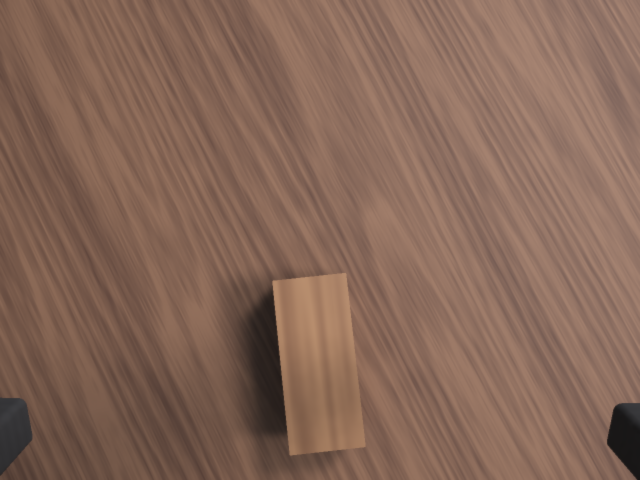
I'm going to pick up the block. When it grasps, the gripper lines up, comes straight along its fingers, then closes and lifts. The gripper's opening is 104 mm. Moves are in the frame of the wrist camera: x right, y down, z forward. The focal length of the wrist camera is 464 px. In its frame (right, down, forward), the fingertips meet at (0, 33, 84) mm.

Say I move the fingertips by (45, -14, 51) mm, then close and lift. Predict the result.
A finger hits the block on the way in.

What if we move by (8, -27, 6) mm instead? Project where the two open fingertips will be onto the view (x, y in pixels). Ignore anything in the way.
(90, 269) and (626, 274)

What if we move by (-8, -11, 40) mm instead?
(96, 320) and (485, 323)
